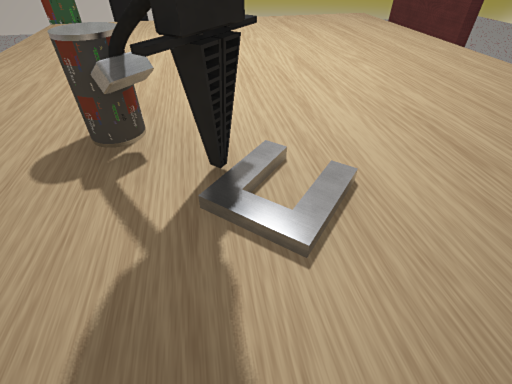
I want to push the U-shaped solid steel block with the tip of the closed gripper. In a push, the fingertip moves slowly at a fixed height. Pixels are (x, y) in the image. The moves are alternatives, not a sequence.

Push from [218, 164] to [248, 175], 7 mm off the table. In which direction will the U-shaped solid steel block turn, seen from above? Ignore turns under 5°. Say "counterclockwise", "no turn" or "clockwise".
no turn

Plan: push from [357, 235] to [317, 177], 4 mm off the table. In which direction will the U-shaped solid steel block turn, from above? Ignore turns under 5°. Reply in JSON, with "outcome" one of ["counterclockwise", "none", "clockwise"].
{"outcome": "counterclockwise"}

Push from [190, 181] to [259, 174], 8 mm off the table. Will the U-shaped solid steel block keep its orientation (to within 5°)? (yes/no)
no
